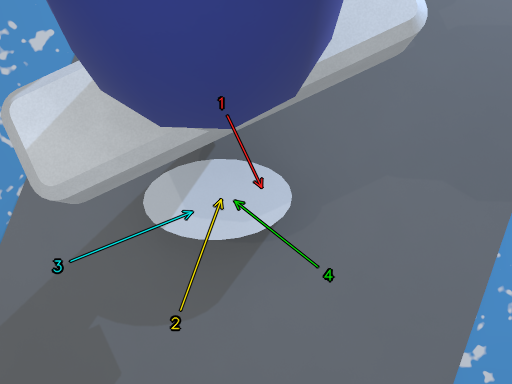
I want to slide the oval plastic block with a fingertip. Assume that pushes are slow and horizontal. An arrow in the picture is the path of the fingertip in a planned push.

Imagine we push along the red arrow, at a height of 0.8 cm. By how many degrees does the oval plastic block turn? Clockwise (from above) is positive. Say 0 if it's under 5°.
30
